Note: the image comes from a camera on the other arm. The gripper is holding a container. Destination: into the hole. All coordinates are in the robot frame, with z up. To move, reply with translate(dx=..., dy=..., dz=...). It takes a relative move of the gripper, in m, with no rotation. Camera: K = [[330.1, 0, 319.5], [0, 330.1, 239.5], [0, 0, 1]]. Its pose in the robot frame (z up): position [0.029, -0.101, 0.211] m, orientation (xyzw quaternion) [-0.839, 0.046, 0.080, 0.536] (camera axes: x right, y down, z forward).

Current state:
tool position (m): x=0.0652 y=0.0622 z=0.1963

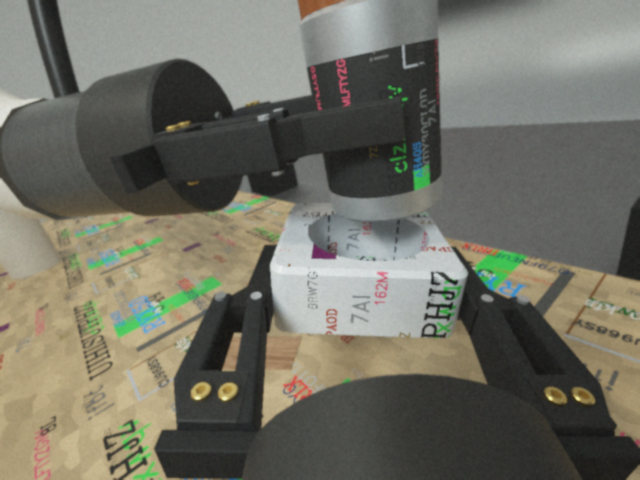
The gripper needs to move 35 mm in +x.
translate(dx=0.0350, dy=0.0000, dz=0.0000)
